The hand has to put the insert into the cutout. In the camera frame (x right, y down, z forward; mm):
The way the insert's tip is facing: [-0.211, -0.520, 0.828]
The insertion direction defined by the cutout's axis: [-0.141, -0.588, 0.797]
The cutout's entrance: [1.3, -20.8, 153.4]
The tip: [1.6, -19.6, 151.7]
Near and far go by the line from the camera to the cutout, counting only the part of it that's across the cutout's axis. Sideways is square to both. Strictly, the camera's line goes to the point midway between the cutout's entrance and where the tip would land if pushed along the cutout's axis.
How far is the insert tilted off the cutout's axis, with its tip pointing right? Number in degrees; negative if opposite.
-5
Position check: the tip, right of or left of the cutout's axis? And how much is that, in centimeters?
0.0 cm
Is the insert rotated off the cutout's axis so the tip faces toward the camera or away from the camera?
Away
